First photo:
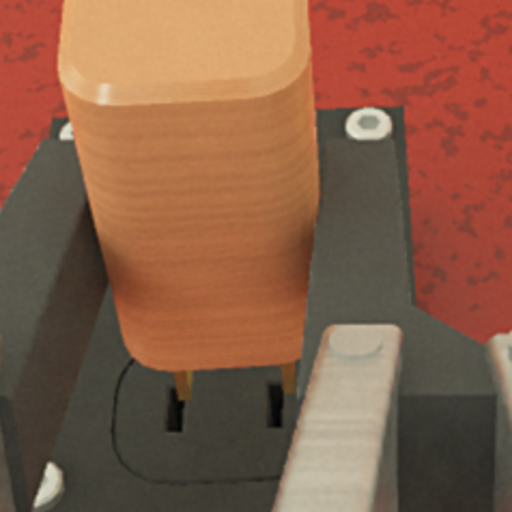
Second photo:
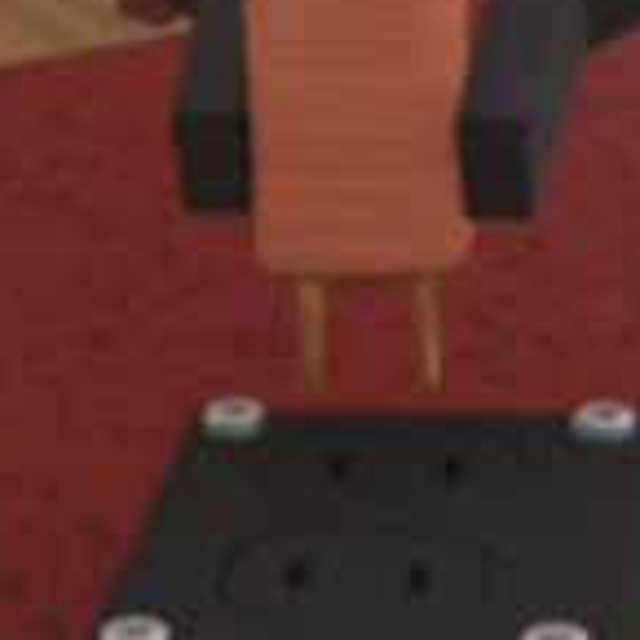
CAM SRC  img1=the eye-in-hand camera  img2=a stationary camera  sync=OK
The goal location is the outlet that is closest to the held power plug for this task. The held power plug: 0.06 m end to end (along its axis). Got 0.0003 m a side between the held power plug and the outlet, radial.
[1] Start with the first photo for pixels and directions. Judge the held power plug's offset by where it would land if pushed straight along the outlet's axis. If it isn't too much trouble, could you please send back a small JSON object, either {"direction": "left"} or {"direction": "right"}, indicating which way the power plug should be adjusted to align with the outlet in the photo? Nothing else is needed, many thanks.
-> {"direction": "left"}
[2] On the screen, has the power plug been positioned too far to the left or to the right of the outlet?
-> It has been positioned too far to the right.
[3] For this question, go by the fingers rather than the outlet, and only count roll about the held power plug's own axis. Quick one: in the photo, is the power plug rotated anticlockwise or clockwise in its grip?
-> It's rotated anticlockwise in its grip.
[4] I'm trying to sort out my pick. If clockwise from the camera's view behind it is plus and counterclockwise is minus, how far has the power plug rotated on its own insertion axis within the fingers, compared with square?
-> -5°
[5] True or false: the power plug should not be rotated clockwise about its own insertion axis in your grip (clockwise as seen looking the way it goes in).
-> False
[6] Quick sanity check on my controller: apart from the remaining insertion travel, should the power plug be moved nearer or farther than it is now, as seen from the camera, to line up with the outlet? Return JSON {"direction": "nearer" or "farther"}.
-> {"direction": "farther"}
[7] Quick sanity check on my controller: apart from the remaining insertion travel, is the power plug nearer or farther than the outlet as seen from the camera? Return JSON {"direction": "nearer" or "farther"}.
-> {"direction": "nearer"}
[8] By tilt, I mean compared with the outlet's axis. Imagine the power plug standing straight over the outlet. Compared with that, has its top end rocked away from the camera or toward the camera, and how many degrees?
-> Toward the camera, 2 degrees.
